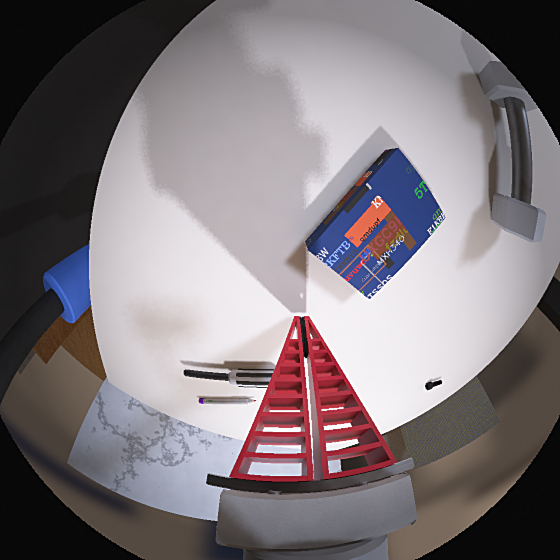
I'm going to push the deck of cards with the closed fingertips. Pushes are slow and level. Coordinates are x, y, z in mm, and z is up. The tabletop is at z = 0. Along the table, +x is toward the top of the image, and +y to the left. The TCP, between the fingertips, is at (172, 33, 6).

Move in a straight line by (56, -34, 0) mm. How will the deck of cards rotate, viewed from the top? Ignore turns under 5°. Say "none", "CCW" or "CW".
none

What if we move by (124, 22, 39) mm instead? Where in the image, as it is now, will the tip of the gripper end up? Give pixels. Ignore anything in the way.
(266, 129)

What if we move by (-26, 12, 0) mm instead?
(286, 340)

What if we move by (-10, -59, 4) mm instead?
(367, 329)

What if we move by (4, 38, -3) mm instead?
(255, 312)

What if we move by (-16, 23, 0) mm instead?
(273, 332)
